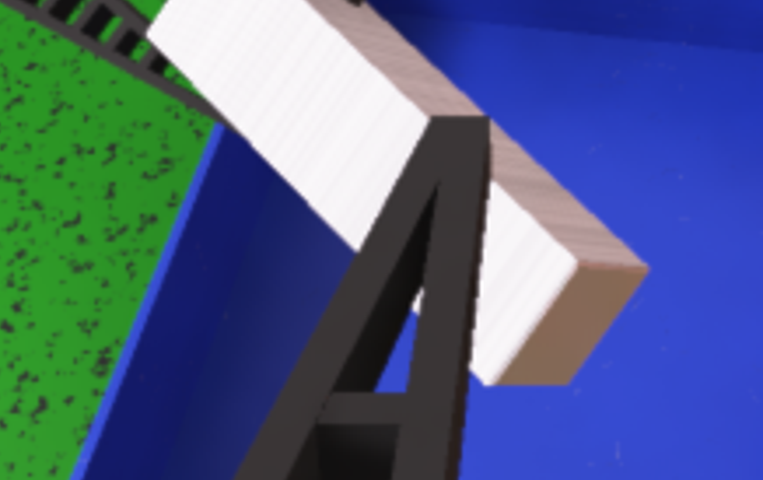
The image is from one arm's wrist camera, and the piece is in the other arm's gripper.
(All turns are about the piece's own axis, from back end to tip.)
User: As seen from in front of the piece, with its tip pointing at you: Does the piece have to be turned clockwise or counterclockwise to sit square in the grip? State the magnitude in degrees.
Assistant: Clockwise, 9°
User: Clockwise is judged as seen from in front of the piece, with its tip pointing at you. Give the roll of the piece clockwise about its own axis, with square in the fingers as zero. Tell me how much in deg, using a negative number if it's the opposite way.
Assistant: -9
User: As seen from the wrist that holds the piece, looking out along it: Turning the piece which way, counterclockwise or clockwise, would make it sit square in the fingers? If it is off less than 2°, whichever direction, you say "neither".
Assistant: Counterclockwise
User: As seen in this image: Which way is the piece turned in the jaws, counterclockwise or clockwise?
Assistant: Counterclockwise
